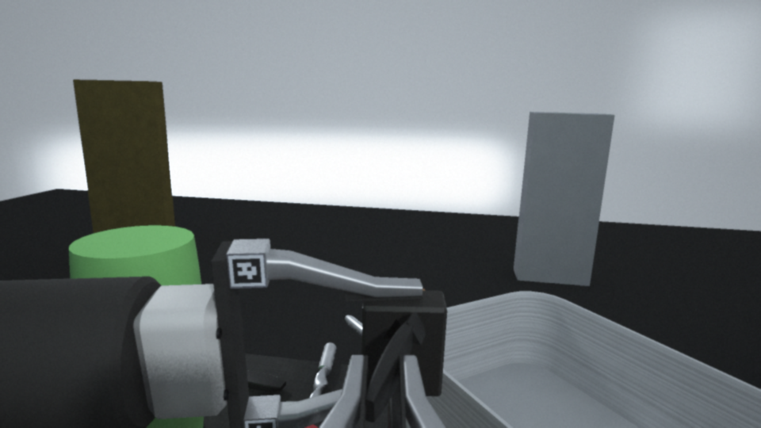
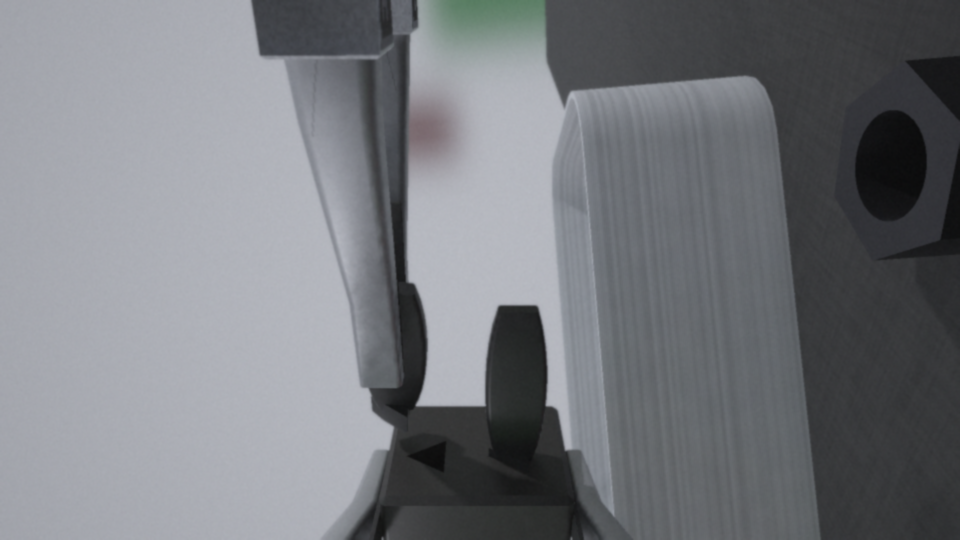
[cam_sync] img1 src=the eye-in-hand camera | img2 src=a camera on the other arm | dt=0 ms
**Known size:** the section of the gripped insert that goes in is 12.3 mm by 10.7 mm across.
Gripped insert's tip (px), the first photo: (415, 319)
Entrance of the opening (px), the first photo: (395, 332)
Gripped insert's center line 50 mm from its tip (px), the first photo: (376, 396)
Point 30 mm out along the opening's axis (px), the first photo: (397, 372)
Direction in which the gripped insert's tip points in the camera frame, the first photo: [0.35, -0.38, 0.85]
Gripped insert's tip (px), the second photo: (397, 421)
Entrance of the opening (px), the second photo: (432, 456)
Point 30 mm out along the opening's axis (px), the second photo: (427, 368)
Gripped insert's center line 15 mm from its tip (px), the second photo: (396, 392)
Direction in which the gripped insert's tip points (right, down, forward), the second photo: [-0.08, 0.69, 0.71]
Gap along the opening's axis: 5.2 mm
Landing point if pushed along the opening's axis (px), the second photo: (398, 435)
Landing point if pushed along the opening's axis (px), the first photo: (415, 313)
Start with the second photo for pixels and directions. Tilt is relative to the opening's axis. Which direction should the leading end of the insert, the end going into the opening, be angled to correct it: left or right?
right
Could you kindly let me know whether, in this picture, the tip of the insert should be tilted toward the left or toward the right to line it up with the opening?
The tip should be tilted toward the right.
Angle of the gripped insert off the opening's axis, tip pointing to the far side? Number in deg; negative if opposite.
20
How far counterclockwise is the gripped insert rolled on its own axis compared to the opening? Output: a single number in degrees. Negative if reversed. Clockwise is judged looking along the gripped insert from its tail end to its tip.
1
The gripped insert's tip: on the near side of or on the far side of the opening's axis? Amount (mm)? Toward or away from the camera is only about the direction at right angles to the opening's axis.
Far side, 10.2 mm
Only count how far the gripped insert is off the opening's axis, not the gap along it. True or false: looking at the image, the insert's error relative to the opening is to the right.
False
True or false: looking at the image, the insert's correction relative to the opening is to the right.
True
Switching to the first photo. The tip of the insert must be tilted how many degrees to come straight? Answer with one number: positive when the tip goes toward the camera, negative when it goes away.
-3°
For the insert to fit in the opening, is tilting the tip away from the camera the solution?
Yes
